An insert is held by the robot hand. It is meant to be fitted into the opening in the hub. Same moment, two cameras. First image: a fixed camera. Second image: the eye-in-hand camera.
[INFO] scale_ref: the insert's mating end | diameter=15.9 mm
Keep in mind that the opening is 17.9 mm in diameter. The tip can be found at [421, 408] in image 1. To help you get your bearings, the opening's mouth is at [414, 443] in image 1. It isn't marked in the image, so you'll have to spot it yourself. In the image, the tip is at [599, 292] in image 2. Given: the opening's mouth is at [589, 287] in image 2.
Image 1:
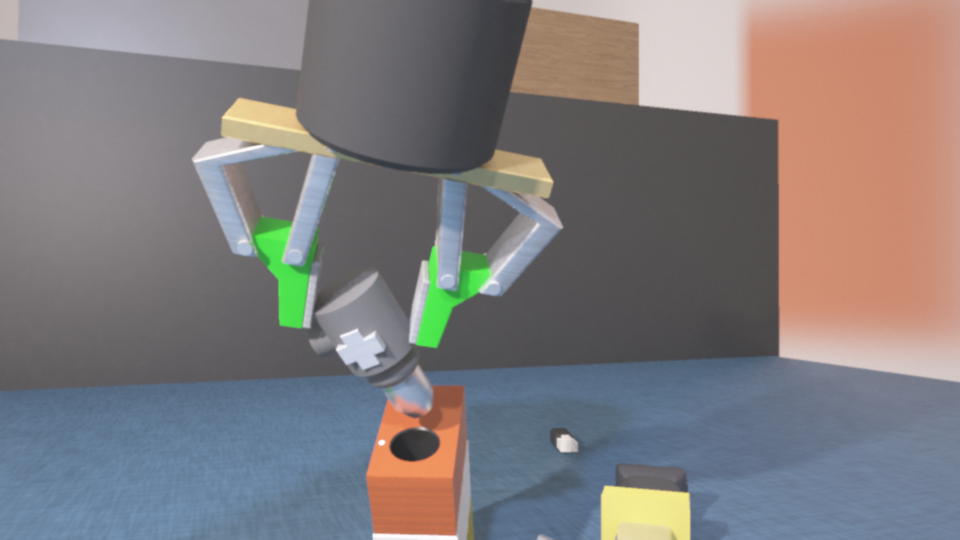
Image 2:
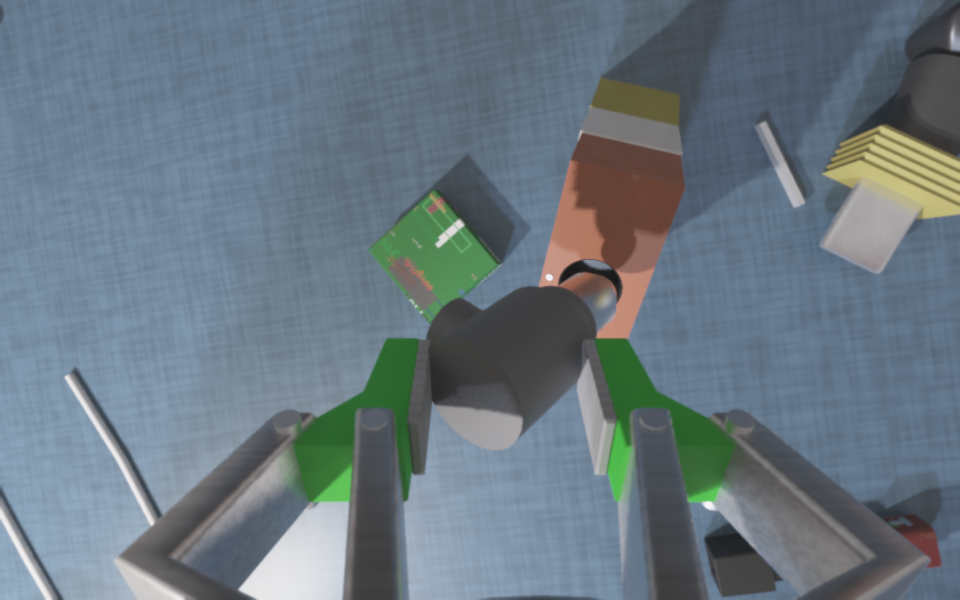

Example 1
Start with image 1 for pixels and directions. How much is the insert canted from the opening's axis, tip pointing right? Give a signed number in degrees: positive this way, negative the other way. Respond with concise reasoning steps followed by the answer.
Tip at [421, 408]
50 mm back along its center line: [352, 303]
If it were straight, that would be at [411, 290]
The difference has a component of 59.9 px left
At about 2.98 px/mm, that's 59.9 / 2.98 = 20.1 mm
Its rear end leans asin(20.1 / 50) = 24° that way, so its tip points right
Final answer: 24
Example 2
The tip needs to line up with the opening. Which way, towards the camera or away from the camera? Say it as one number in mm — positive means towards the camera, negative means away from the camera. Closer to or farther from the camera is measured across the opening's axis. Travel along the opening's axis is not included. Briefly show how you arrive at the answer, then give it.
Image 1: tip at [421, 408], opening at [414, 443]
Image 2: tip at [599, 292], opening at [589, 287]
Let g be the gap along the axis, d the offset away from image 1's camera, and s the offset to the right in image 1
s ≈ 3.4 mm
In image 1 it looks 12.4 mm out along the axis: 0.76 g + 0.65 d - 0.01 s = 12.4
In image 2 it looks 0.8 mm out along the axis: 0.5 g - 0.86 d - 0.08 s = 0.8
Solving: g = 11.6 mm, d = 5.5 mm
Final answer: 5.5
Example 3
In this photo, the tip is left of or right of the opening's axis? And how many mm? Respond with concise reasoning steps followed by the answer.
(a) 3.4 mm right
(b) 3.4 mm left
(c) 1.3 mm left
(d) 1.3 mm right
Tip at [421, 408], opening at [414, 443]
Gap along the axis ≈ 11.6 mm
Pushed straight in, it lands at [423, 433]
Its miss has a component of 9.1 px right
Scale that way ≈ 2.69 px/mm
Offset = 9.1 / 2.69 = 3.4 mm
Final answer: a
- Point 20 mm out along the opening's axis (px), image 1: [410, 400]
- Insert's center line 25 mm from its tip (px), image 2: [550, 330]
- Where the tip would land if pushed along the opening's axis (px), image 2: [602, 272]
